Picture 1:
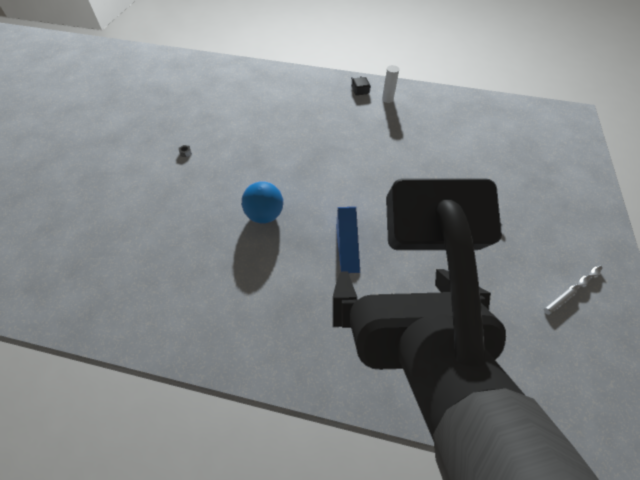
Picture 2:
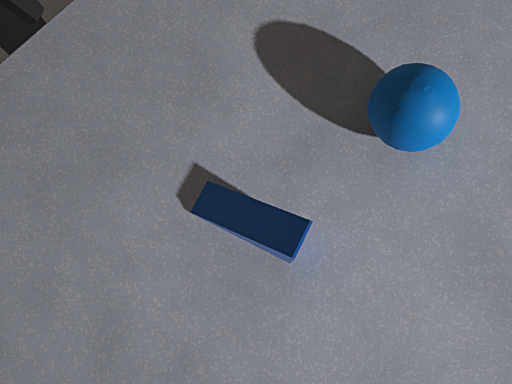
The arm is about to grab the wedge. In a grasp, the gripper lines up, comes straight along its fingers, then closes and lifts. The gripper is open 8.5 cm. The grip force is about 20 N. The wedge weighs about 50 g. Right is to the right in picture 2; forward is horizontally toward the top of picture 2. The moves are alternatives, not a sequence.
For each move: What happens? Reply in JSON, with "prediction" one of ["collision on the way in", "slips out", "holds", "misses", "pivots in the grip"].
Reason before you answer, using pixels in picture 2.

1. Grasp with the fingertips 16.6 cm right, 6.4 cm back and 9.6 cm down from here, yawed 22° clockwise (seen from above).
Open fingertips: (263, 292) and (363, 207)
Their height above the table: 4.1 cm
Way in: clear.
The fingers overlap it by 1.6 cm from their tips.
Width at the pads: 2.9 cm
Once gripped, the pads press on it about 10° from head-on.
Weight: about 50 g
Center of mass: (262, 226)
The pads can hold that.
Answer: {"prediction": "holds"}

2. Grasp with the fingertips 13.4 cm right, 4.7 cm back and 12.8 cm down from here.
Open fingertips: (235, 283) and (291, 178)
Their height above the table: 0.9 cm
Way in: clear.
The fingers overlap it by 2.5 cm from their tips.
Width at the pads: 2.6 cm
Once gripped, the pads press on it head-on.
Weight: about 50 g
Center of mass: (262, 226)
The pads can hold that.
Answer: {"prediction": "holds"}

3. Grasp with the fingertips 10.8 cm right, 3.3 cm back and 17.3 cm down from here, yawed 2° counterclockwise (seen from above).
Open fingertips: (206, 266) and (254, 173)
Their height above the table: -3.6 cm
Way in: a finger hits the table at (130, 238).
Answer: {"prediction": "collision on the way in"}

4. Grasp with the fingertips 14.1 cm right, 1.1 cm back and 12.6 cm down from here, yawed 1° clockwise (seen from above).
Open fingertips: (245, 230) and (301, 130)
Their height above the table: 1.1 cm
Way in: a finger hits the wedge at (223, 217).
Answer: {"prediction": "collision on the way in"}

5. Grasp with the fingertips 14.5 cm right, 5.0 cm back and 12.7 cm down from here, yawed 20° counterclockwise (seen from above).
Open fingertips: (271, 293) and (288, 175)
Their height above the table: 1.1 cm
Way in: clear.
The fingers overlap it by 3.2 cm from their tips.
Width at the pads: 3.7 cm
Once gripped, the pads press on it head-on.
Weight: about 50 g
Center of mass: (262, 226)
The pads can hold that.
Answer: {"prediction": "holds"}

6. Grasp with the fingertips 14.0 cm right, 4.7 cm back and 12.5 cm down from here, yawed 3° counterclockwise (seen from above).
Open fingertips: (246, 284) and (297, 176)
Their height above the table: 1.2 cm
Way in: clear.
The fingers overlap it by 2.6 cm from their tips.
Width at the pads: 2.6 cm
Once gripped, the pads press on it head-on.
Weight: about 50 g
Center of mass: (262, 226)
The pads can hold that.
Answer: {"prediction": "holds"}
